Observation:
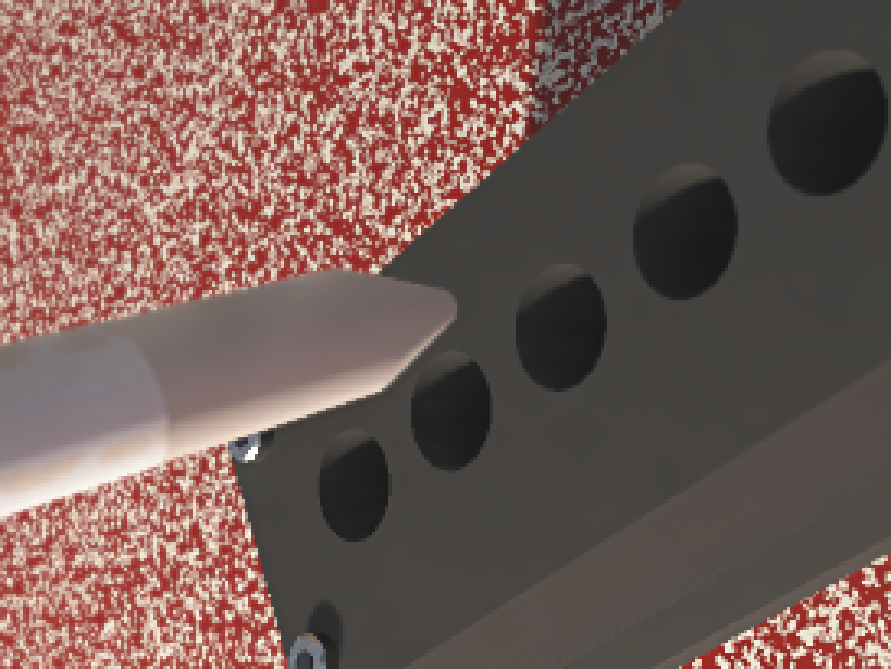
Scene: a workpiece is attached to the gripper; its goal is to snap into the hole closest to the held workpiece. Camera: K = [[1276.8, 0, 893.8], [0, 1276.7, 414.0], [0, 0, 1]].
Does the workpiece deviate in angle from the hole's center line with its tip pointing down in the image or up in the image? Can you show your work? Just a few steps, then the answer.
Tip at (446, 305)
30 mm back along its center line: (44, 418)
If it were straight, that would be at (27, 252)
The difference has a component of 163.5 px down in the image
At about 16.83 px/mm, that's 163.5 / 16.83 = 9.7 mm
Its tail end leans asin(9.7 / 30) = 19° that way, so its tip points up in the image
So: up
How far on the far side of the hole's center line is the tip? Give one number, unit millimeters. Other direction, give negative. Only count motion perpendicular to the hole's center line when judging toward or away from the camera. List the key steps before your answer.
Tip at (446, 305), hole at (559, 327)
Gap along the axis ≈ 16.3 mm
Pushed straight in, it lands at (595, 323)
Its miss has a component of 35.7 px closer to the camera
Scale that way ≈ 7.96 px/mm
Offset = 35.7 / 7.96 = 4.5 mm
So: -4.5
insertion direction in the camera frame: [0.52, 0.03, 0.85]
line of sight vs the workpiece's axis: 53°
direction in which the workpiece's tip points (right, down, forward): [0.53, -0.29, 0.80]
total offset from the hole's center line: 4.5 mm
